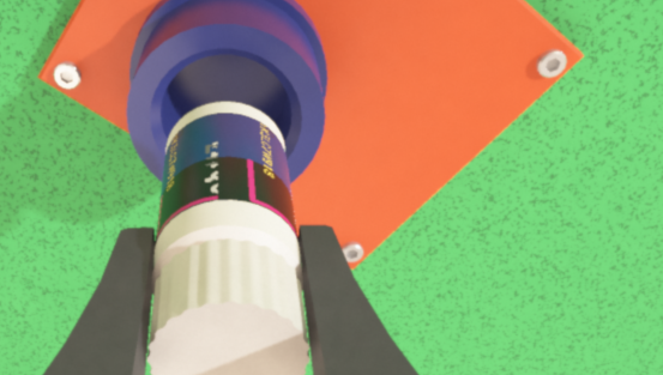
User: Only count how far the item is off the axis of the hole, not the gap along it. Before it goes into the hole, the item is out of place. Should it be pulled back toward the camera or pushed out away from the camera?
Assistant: Pushed out
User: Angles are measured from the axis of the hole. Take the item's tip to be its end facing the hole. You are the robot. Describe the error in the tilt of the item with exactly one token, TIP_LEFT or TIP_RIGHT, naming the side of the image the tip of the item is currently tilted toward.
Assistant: TIP_LEFT
